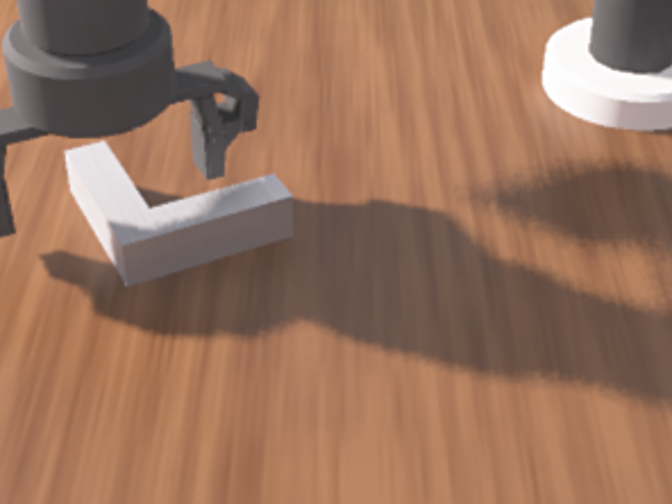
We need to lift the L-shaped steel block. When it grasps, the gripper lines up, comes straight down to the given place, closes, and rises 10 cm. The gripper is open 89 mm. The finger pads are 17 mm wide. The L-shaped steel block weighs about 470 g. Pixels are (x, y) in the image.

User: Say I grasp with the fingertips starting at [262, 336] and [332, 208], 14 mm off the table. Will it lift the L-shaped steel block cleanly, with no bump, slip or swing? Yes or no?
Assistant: No
